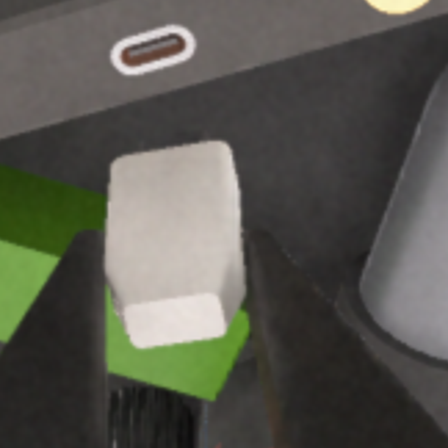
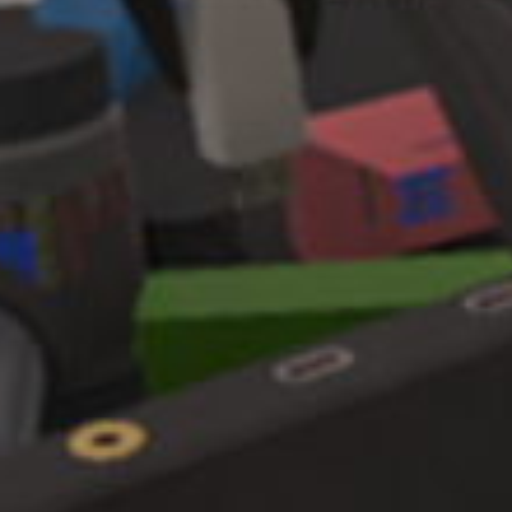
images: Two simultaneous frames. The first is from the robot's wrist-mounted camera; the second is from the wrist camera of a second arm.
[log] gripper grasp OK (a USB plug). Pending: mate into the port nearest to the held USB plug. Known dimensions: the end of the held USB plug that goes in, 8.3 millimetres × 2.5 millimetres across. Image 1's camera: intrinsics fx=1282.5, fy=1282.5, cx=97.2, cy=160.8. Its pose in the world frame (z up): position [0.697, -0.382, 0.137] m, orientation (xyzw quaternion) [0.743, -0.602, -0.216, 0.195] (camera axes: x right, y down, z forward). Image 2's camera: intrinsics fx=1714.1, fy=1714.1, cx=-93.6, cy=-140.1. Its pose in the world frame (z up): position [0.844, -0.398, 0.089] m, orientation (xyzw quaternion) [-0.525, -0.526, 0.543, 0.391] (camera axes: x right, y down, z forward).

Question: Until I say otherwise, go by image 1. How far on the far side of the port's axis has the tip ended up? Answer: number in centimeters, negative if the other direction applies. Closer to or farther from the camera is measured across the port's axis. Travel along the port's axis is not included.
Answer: -0.2

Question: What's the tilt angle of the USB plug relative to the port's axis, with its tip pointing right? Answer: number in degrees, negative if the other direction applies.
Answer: -2

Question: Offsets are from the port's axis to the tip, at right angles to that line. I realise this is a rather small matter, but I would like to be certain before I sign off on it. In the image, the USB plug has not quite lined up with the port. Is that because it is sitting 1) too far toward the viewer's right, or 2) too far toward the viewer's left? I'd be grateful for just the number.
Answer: 1

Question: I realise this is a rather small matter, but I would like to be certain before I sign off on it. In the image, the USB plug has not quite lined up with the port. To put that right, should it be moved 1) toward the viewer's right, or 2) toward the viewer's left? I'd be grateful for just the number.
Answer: 2

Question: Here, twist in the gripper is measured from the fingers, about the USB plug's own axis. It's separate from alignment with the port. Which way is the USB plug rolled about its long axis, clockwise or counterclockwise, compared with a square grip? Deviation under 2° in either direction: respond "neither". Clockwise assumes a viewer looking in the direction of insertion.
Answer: Counterclockwise

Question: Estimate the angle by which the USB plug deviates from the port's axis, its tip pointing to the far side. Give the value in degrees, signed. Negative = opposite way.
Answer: 1

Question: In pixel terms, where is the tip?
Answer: (174, 141)

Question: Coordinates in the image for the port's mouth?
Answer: (152, 50)

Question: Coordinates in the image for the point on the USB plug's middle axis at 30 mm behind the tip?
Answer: (174, 308)

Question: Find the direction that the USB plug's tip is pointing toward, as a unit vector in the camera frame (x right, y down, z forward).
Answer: [0.05, -0.54, 0.84]

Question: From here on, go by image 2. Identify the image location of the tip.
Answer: (265, 201)

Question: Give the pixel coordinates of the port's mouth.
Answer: (313, 365)

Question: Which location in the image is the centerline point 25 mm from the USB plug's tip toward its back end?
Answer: (233, 20)

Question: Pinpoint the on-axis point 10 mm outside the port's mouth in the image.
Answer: (303, 294)

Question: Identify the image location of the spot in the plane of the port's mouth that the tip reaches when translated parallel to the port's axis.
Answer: (289, 373)

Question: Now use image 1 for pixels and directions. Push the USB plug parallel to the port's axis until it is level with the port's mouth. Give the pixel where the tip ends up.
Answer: (181, 42)

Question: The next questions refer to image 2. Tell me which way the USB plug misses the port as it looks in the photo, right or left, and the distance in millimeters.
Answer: Left, 3 millimeters

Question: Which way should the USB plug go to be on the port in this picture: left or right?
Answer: right
